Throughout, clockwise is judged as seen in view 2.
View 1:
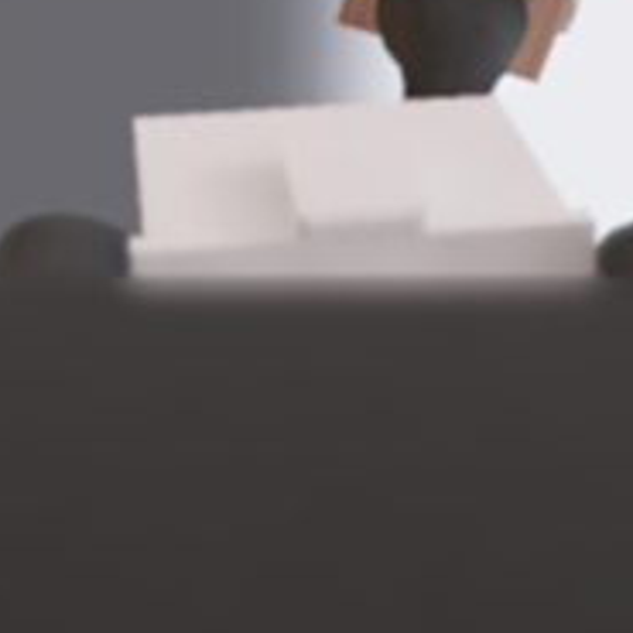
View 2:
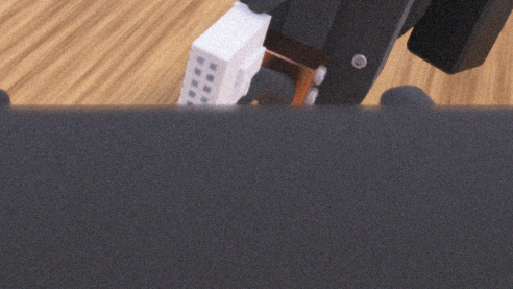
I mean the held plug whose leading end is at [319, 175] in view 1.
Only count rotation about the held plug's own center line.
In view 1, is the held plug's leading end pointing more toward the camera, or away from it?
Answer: away

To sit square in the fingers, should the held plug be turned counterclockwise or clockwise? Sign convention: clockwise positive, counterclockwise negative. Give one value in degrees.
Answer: -1
